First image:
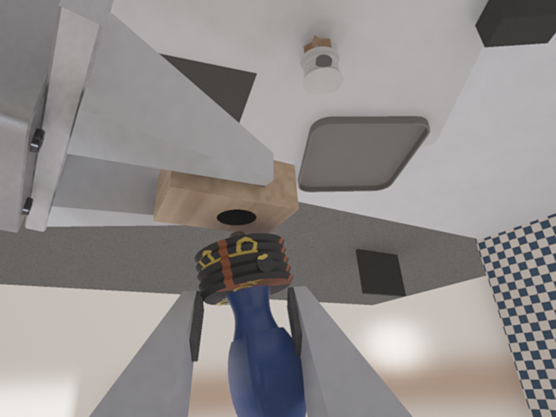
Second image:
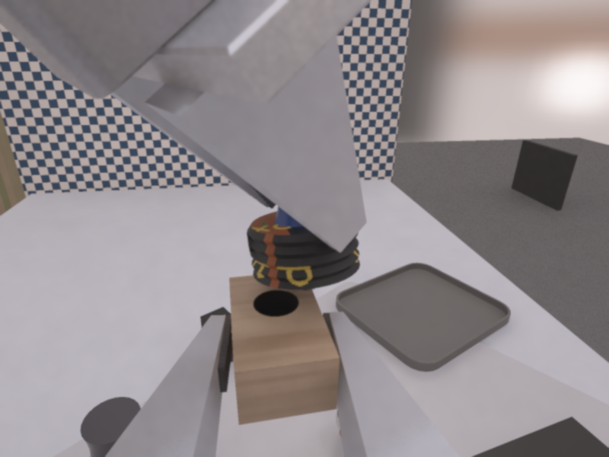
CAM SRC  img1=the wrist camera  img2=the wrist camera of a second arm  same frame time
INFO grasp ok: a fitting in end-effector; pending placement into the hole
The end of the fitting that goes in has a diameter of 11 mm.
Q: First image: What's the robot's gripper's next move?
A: Swing the fitting's back end 10 degrees to the left, pivoting on its tip. Shift the fitting 10.5 mm nearer to the camera. Then slide it straight in.
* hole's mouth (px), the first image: x=236, y=217
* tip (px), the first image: x=236, y=234
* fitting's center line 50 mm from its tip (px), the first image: x=269, y=398
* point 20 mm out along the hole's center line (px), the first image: x=237, y=281
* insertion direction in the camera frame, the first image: [-0.05, -0.90, 0.44]
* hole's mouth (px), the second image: x=276, y=302
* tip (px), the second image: x=308, y=287
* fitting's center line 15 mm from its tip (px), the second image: x=303, y=236
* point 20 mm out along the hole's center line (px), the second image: x=274, y=236
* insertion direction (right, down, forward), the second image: [0.00, 0.91, 0.41]
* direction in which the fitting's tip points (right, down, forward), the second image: [0.10, 0.96, 0.27]
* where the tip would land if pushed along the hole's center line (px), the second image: x=308, y=291
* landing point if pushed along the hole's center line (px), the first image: x=236, y=230
